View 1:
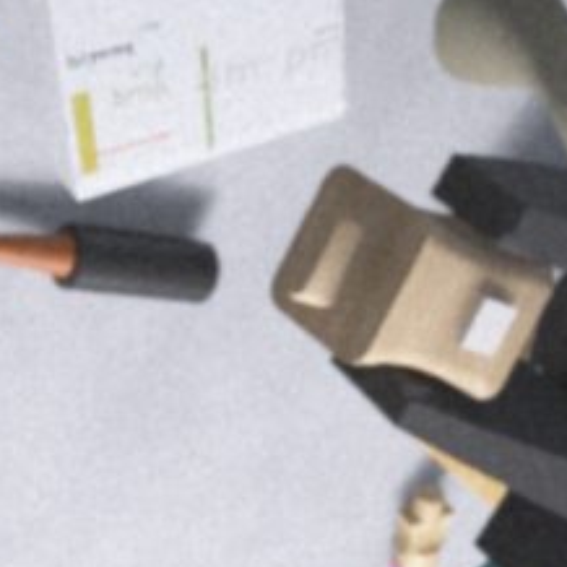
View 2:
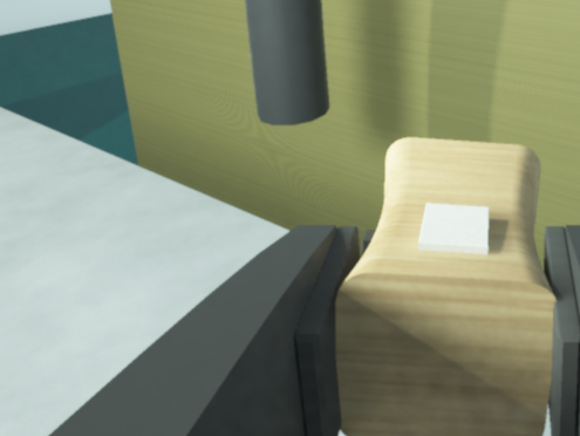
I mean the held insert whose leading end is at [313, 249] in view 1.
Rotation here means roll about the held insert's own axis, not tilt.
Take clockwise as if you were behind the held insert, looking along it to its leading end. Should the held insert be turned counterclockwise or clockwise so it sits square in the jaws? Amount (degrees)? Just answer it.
counterclockwise, 4°
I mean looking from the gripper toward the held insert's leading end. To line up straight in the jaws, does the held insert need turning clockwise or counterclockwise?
counterclockwise
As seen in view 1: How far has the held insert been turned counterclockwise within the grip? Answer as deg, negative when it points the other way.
4
